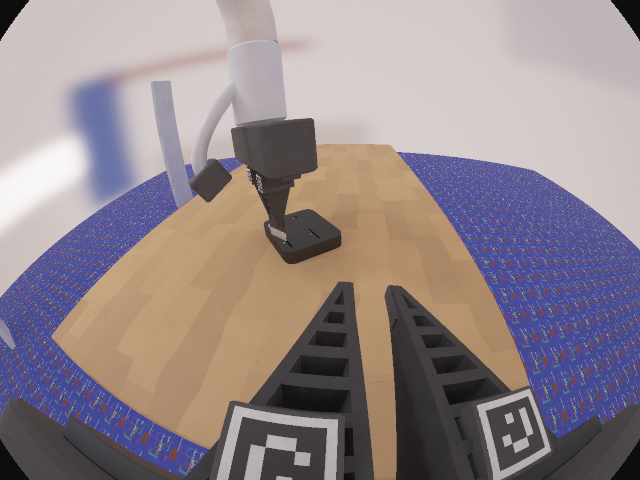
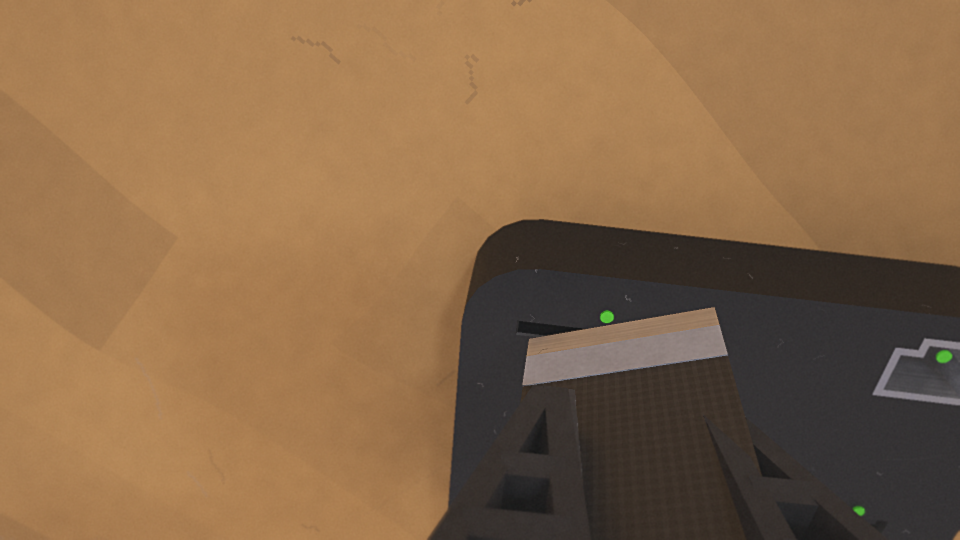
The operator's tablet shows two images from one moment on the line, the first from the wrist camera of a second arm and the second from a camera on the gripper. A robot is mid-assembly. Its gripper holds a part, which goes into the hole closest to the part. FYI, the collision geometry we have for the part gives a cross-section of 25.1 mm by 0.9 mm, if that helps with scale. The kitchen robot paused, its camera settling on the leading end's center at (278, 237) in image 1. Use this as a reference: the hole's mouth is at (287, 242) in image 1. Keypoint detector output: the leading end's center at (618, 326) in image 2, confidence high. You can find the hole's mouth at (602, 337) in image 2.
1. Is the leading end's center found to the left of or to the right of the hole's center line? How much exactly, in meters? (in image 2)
0.003 m right

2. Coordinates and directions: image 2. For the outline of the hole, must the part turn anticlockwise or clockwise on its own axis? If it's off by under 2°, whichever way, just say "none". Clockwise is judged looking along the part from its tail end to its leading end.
Clockwise

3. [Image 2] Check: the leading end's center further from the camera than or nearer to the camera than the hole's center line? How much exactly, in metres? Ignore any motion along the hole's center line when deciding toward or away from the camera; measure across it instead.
0.009 m nearer

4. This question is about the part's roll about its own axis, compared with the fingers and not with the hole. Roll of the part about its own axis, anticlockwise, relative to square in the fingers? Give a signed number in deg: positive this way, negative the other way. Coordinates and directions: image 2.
22

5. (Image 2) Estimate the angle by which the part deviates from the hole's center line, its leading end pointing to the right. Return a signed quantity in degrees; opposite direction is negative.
3
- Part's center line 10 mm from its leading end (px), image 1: (277, 229)
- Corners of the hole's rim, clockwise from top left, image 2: (518, 322), (688, 342), (685, 353), (517, 333)
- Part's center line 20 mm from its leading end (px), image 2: (624, 431)
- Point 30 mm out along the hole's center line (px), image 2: (617, 492)
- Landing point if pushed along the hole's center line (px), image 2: (613, 288)
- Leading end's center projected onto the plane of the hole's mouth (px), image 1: (280, 244)
